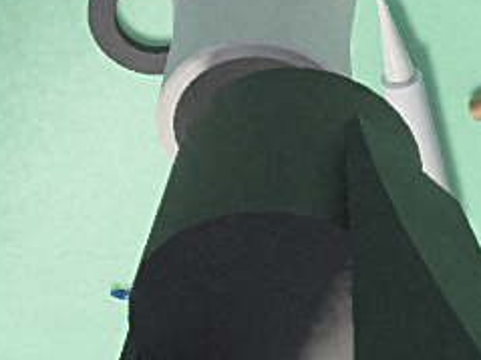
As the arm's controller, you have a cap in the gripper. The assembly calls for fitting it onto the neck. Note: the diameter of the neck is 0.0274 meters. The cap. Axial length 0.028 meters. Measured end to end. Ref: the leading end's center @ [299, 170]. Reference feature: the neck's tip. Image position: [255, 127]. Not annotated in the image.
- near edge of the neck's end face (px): [257, 44]
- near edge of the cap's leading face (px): [304, 66]
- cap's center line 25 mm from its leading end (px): [279, 309]
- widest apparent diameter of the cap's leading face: 243 px
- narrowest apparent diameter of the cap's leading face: 196 px
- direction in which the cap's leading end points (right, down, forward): [0.09, -0.47, 0.88]
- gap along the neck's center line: 6 mm
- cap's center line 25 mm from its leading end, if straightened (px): [300, 311]
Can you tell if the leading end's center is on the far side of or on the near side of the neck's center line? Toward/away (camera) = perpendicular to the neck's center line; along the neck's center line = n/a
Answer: far side
